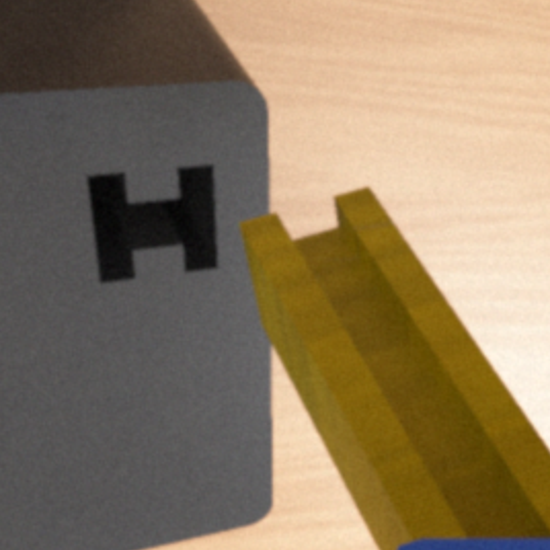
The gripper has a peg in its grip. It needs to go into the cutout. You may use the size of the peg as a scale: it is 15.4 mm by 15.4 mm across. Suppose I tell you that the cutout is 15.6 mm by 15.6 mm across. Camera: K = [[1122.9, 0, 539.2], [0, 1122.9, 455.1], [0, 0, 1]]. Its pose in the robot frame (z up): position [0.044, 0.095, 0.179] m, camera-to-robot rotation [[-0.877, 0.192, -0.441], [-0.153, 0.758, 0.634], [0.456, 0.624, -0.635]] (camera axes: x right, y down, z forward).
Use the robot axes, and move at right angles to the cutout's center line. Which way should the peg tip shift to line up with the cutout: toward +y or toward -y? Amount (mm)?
+y, 8 mm
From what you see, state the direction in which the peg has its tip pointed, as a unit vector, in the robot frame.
[0.02, -0.08, -1.00]
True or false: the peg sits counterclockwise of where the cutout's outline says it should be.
True.
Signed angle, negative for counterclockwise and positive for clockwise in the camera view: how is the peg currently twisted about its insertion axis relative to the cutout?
-10°
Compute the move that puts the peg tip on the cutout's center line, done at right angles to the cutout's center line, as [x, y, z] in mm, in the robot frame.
[12.8, 8.0, 0.0]
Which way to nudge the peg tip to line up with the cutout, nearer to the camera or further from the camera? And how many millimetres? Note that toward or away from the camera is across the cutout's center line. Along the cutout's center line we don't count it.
Further, 2 mm
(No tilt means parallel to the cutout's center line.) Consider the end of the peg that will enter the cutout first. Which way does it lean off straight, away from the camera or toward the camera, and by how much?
Toward the camera, 5°
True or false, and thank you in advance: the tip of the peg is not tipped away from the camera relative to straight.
True
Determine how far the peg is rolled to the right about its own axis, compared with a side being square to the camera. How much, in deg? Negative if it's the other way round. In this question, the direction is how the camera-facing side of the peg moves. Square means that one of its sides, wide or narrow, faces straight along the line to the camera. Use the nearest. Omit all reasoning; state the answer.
+17
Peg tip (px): [314, 257]
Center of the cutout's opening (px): [156, 224]
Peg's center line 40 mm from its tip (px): [456, 495]
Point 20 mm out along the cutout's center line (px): [196, 306]
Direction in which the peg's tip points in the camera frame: [-0.46, -0.68, 0.57]
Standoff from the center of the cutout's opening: 25 mm
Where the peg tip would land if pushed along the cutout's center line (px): [252, 161]
